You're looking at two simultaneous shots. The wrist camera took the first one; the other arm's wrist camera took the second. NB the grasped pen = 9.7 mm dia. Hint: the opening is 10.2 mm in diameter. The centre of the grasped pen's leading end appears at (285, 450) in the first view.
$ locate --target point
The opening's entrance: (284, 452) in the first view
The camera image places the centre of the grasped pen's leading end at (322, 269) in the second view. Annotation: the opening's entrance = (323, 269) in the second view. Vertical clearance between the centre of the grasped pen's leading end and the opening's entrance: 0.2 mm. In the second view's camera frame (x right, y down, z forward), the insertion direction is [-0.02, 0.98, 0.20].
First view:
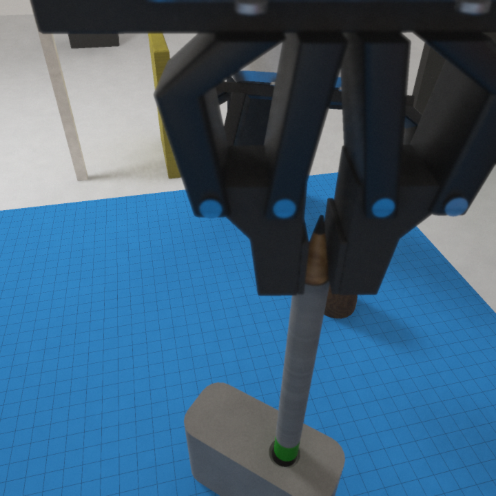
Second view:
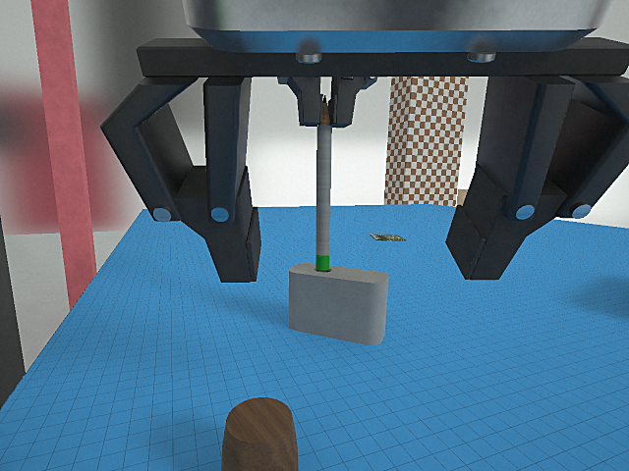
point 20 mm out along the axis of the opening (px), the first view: (287, 426)
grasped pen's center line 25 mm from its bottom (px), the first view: (291, 416)
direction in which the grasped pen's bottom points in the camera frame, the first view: [-0.02, 0.78, 0.62]
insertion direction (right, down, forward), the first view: [-0.01, 0.78, 0.62]
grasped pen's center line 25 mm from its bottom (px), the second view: (323, 234)
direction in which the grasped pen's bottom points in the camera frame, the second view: [0.00, 0.98, 0.20]
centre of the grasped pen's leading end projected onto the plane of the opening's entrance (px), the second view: (322, 270)
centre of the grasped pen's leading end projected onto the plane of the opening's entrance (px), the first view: (285, 450)

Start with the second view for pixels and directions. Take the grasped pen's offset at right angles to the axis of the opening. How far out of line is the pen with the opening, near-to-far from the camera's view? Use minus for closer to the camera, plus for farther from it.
-1 mm

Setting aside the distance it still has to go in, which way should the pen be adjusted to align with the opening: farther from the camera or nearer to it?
Farther

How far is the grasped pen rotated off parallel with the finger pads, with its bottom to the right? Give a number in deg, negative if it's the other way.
1

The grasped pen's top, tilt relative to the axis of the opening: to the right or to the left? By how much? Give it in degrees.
1 deg left

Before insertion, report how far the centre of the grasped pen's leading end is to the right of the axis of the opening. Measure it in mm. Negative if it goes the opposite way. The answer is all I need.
0

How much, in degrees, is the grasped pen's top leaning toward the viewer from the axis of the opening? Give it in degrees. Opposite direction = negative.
0

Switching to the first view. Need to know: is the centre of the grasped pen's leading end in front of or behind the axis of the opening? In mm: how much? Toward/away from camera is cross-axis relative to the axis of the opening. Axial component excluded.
1 mm behind

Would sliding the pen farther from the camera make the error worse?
Yes
